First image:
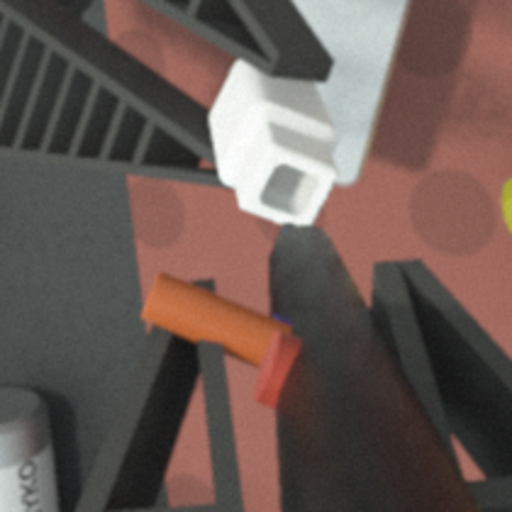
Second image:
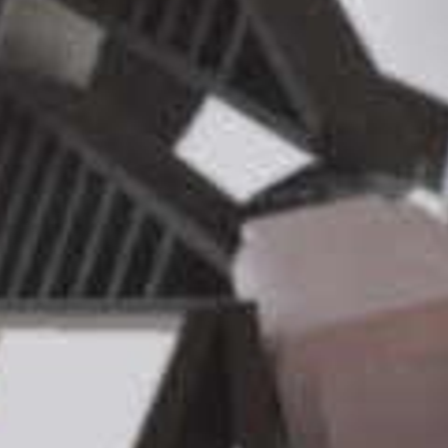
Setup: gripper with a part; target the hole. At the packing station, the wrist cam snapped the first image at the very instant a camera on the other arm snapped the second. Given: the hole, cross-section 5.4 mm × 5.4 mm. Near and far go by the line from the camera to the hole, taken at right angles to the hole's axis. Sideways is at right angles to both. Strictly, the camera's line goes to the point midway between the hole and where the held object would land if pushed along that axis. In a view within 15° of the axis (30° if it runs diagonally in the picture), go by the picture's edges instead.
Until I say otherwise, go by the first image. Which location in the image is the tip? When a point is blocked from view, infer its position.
(297,250)
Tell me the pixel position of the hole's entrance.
(289,190)
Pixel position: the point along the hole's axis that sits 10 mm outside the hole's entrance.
(305,240)
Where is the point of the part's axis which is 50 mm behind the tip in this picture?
(362,483)
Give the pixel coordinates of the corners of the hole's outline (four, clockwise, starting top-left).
(277,160), (323,178), (301,219), (255,202)
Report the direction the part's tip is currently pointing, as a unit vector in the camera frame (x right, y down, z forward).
[0.11, 0.00, 0.99]
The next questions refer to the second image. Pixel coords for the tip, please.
(275,234)
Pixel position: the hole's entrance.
(323,274)
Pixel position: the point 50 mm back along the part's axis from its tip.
(353,184)
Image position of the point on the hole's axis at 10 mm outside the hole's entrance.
(294,227)
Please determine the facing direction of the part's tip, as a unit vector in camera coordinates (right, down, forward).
[-0.20, -0.12, -0.97]
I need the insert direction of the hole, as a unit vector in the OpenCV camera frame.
[0.10, 0.05, -0.99]
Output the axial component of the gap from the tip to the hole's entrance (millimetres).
10.0 mm
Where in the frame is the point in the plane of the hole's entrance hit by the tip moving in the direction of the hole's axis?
(303,282)
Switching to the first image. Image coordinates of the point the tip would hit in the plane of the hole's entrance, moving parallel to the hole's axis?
(282,199)
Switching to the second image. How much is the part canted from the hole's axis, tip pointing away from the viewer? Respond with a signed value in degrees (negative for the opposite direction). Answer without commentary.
-18
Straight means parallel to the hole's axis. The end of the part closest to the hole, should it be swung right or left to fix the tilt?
It should be swung right.
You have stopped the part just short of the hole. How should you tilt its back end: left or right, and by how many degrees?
Left, 10°
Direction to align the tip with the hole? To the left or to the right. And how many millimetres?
Right, 1.2 mm
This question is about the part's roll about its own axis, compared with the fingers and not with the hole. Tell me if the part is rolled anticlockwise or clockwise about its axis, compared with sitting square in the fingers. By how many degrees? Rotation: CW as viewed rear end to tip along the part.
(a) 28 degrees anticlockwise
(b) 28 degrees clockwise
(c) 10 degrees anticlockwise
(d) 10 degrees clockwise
b
